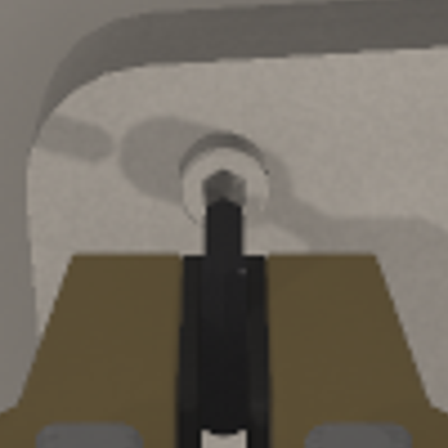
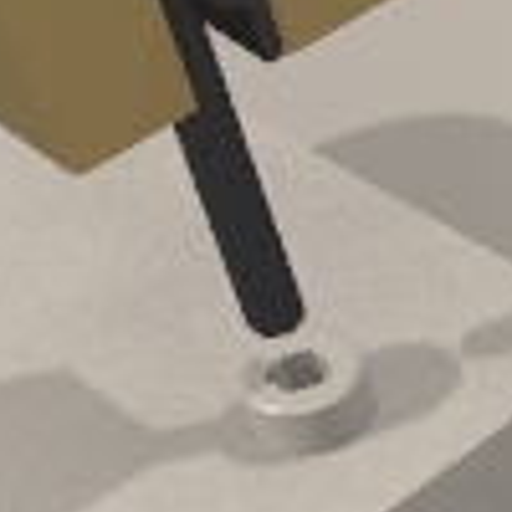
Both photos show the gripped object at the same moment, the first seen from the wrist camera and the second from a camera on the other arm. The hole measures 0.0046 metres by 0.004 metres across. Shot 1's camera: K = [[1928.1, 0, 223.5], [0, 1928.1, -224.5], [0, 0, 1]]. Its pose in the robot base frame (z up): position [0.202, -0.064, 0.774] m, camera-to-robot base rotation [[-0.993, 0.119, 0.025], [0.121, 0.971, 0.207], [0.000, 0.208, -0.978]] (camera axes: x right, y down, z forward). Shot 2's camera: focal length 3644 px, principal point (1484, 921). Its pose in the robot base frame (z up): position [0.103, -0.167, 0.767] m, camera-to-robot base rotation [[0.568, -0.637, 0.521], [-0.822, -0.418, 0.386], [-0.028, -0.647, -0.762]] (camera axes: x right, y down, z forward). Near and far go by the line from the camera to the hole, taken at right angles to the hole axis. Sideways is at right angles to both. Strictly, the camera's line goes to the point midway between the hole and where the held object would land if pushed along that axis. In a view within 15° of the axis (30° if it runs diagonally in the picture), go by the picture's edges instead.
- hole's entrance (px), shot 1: (223, 192)
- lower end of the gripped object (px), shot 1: (223, 215)
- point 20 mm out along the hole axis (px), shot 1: (223, 290)
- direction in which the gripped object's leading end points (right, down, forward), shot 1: [0.00, -0.21, 0.98]
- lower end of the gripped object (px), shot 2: (278, 322)
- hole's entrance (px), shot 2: (299, 368)
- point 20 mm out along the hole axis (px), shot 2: (214, 132)
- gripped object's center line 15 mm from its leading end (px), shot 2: (213, 143)
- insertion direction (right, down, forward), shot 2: [0.03, 0.65, 0.76]
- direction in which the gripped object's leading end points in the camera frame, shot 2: [0.03, 0.65, 0.76]
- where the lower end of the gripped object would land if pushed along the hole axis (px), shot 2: (293, 365)
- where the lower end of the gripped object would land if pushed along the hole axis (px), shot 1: (223, 198)
